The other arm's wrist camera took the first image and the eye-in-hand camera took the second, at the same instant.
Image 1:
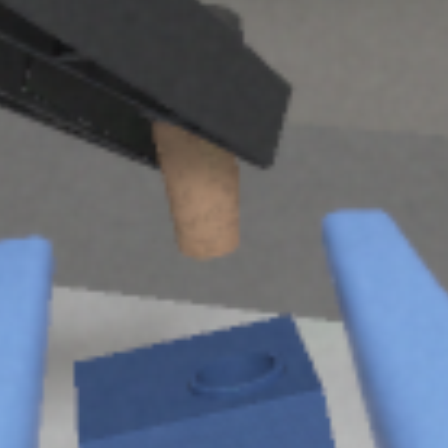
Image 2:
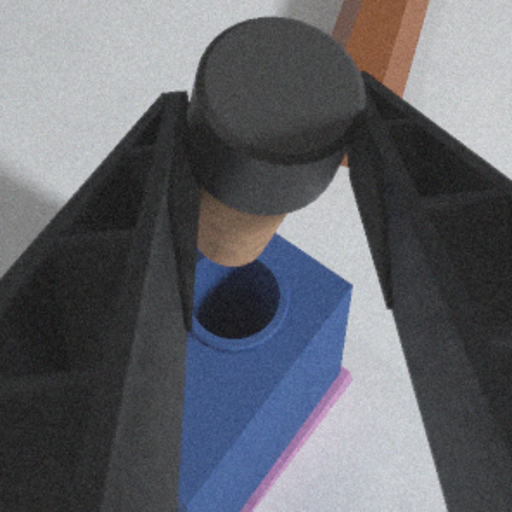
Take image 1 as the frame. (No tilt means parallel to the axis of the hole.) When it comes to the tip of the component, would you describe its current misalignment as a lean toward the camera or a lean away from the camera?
Away
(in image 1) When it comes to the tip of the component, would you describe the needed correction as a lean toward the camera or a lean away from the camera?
Toward
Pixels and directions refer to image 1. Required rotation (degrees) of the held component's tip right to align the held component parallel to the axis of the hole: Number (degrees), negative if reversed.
4.5
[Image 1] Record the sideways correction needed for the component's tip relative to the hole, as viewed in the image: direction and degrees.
Right, 4.5°
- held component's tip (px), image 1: (209, 244)
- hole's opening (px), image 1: (235, 369)
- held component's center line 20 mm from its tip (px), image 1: (197, 145)
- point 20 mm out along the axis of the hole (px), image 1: (214, 270)
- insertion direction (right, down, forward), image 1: [0.18, 0.94, 0.28]
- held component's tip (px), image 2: (230, 230)
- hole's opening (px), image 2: (234, 295)
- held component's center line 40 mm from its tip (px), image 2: (277, 100)
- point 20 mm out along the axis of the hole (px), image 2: (231, 245)
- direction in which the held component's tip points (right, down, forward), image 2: [-0.17, 0.53, 0.83]
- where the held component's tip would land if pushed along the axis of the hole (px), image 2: (235, 296)
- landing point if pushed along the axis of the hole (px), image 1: (235, 369)
